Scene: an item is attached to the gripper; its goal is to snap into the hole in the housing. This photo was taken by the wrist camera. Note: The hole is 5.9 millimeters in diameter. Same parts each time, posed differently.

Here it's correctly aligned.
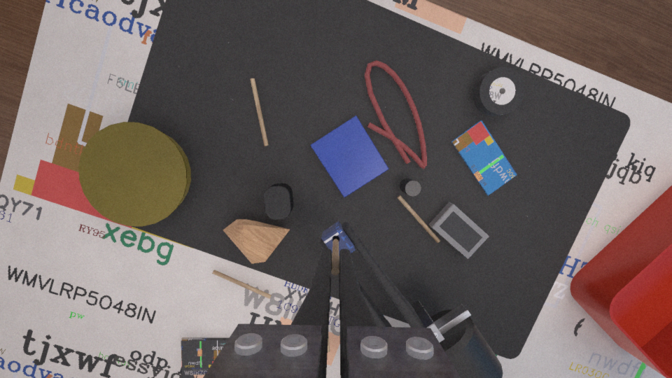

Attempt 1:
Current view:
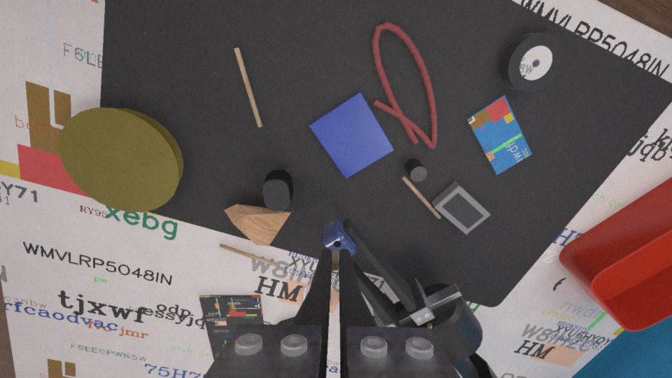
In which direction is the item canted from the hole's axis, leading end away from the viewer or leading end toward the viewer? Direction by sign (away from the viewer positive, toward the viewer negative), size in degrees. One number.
29

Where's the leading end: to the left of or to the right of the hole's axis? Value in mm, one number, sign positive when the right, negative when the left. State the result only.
-1

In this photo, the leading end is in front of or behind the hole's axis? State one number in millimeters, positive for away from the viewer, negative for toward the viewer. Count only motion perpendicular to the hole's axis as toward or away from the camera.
1
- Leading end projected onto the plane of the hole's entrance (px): [335, 245]
